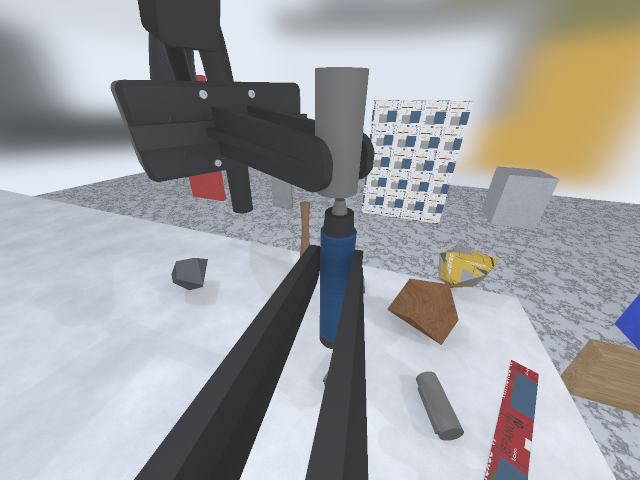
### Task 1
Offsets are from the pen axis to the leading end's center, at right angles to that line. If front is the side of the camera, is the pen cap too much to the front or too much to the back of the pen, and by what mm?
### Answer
Too much to the back, 3 mm.

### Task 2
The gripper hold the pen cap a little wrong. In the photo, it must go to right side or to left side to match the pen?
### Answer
Right side

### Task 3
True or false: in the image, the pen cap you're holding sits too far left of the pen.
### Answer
True

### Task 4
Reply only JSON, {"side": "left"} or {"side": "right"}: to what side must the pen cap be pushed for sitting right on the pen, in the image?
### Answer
{"side": "right"}
